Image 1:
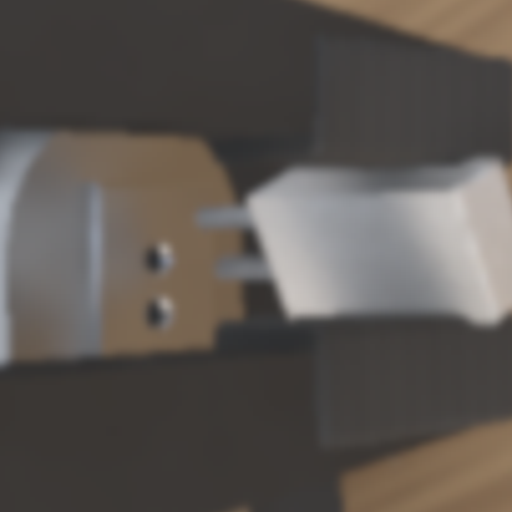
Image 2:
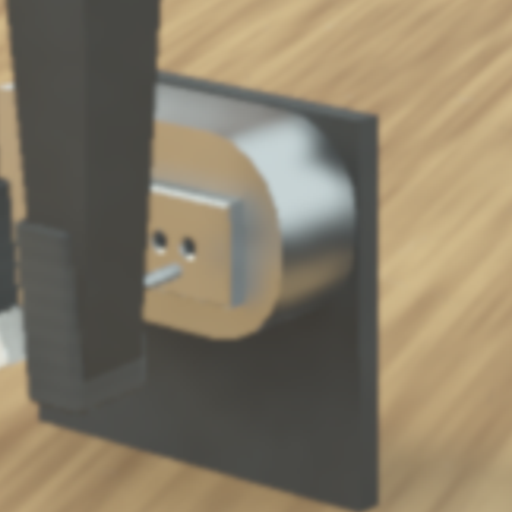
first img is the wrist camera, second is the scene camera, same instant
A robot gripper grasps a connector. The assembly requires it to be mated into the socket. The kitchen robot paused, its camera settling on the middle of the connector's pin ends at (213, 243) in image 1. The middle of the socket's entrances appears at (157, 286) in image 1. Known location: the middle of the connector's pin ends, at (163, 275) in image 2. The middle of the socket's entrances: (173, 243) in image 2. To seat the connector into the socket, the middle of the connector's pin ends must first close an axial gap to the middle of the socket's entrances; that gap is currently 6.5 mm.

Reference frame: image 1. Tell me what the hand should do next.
Swing the connector's rear end 2° toward the camera, pivoting on its tip. Turn it 26° clockwise, as seen from its rear end. Move the connector 4 mm down in the image and 2 mm toward the camera. Then push it straight in.

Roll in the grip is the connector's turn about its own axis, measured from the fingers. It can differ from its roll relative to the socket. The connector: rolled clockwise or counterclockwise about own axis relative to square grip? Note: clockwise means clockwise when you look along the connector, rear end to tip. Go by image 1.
Counterclockwise
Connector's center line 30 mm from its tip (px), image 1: (447, 240)
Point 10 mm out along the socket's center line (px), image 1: (219, 290)
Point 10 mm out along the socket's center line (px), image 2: (121, 260)
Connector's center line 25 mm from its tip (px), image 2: (30, 329)
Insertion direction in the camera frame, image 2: [0.59, -0.29, 0.75]
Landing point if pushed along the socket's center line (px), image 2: (196, 264)
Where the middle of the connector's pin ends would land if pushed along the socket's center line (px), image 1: (173, 242)
